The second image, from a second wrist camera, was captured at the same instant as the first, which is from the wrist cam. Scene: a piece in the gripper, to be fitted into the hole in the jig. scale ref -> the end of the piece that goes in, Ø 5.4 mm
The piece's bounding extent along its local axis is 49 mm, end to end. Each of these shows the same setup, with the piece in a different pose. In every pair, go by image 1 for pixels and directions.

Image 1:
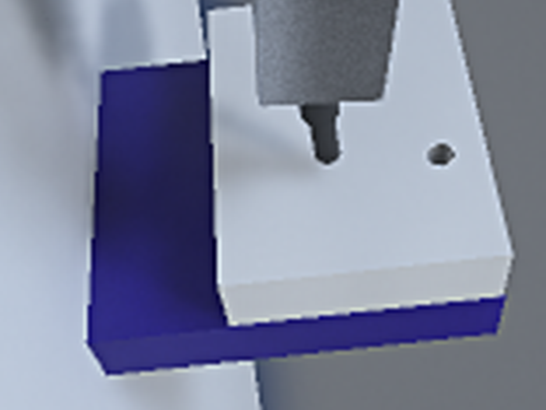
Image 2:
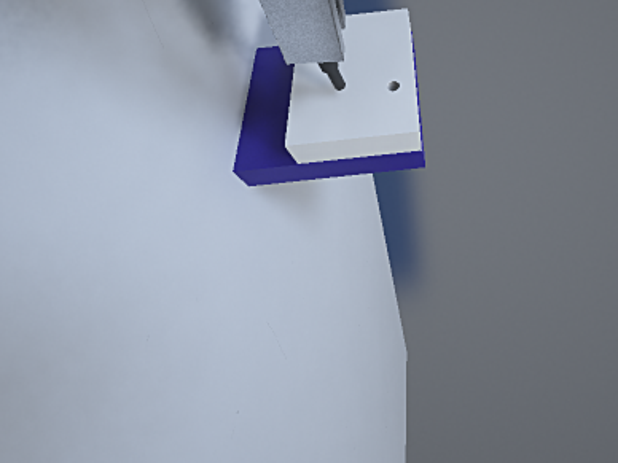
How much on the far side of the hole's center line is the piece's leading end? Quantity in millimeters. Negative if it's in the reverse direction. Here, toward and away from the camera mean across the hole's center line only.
-3.4
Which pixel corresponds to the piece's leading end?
x=327, y=154
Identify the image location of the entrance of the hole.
x=440, y=154
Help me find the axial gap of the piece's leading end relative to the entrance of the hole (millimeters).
4.4

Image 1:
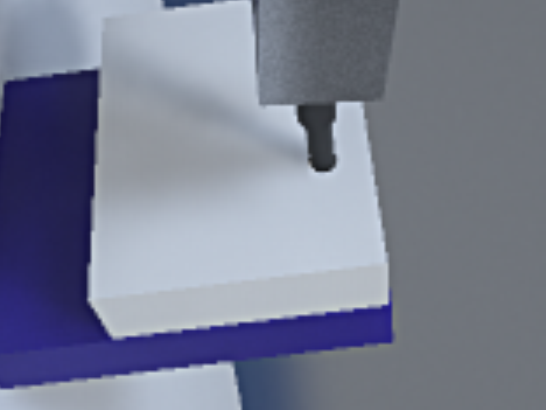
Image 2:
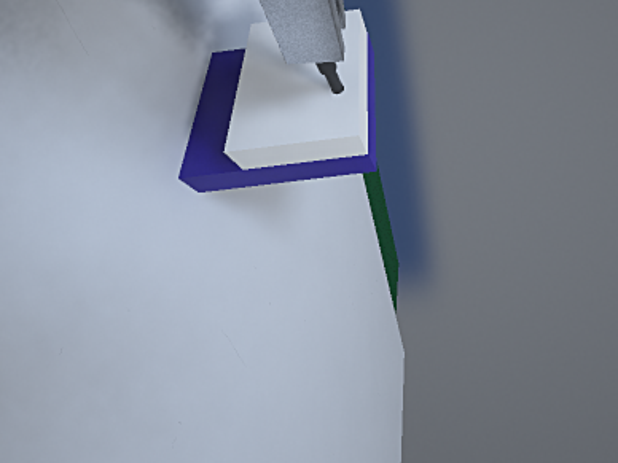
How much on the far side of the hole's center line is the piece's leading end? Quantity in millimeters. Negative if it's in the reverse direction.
0.0
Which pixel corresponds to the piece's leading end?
x=322, y=160
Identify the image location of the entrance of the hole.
x=322, y=160
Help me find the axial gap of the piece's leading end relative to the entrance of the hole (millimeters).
0.2

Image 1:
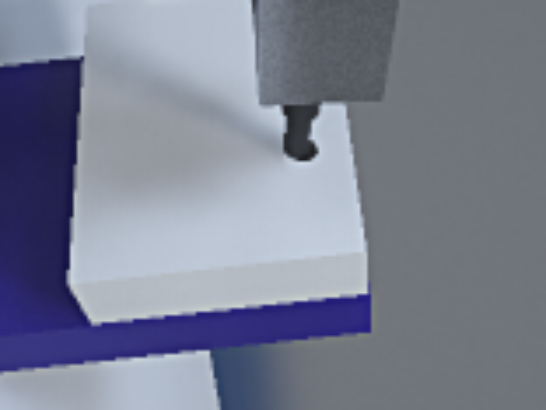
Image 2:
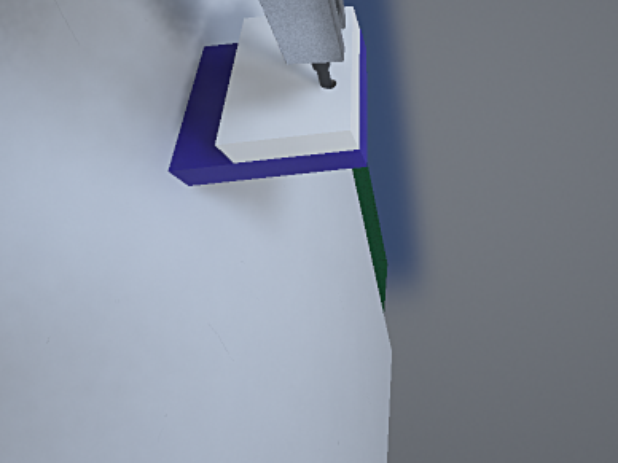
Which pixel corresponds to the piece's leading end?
x=295, y=149
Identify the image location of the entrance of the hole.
x=304, y=150
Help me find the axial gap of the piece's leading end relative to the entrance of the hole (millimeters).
0.6

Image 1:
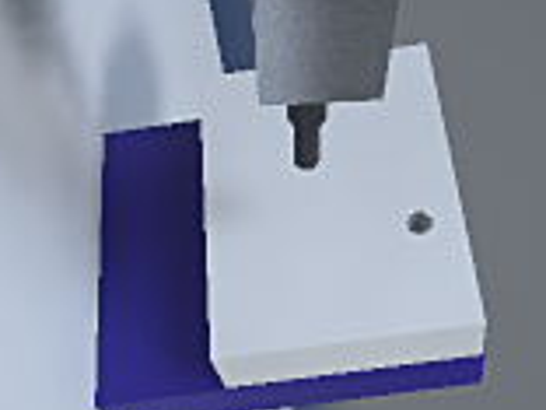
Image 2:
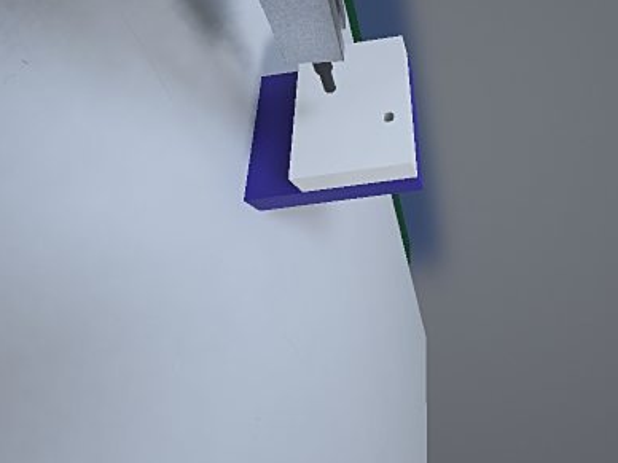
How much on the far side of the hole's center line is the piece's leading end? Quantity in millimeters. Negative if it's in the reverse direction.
5.4
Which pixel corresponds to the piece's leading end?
x=306, y=160
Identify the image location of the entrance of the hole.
x=418, y=222
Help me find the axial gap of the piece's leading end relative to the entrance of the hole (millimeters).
21.6

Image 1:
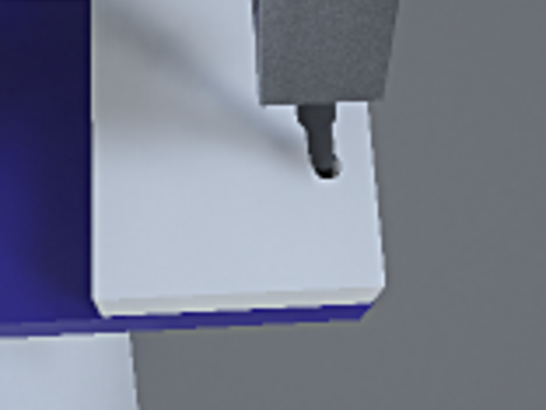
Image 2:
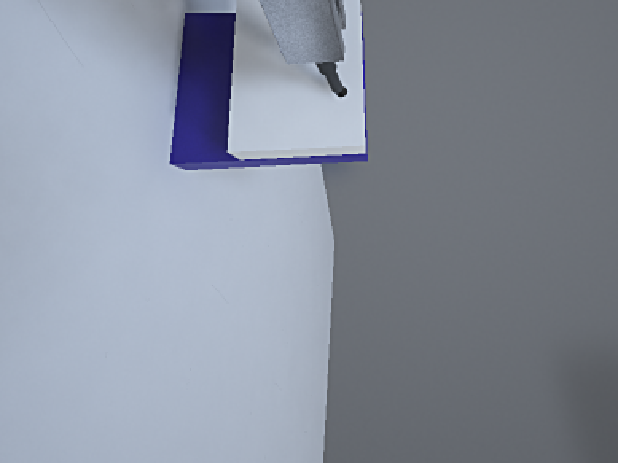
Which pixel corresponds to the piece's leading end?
x=322, y=160
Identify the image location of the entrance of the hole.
x=327, y=166
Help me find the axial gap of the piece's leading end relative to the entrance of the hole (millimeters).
2.6

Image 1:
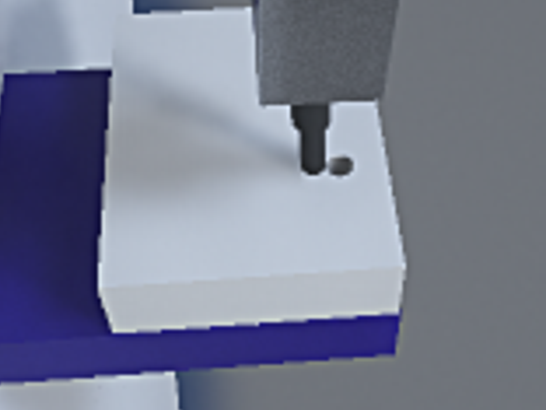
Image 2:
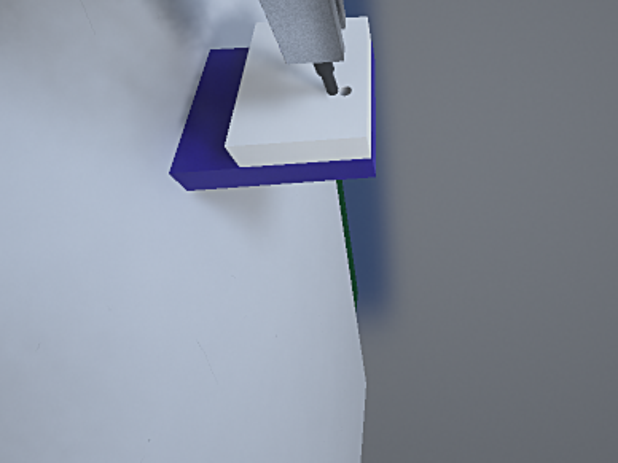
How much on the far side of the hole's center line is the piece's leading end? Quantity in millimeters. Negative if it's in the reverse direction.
-0.7
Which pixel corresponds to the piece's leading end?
x=313, y=165
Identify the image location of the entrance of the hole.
x=339, y=165
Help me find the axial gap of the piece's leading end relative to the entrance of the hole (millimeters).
0.3
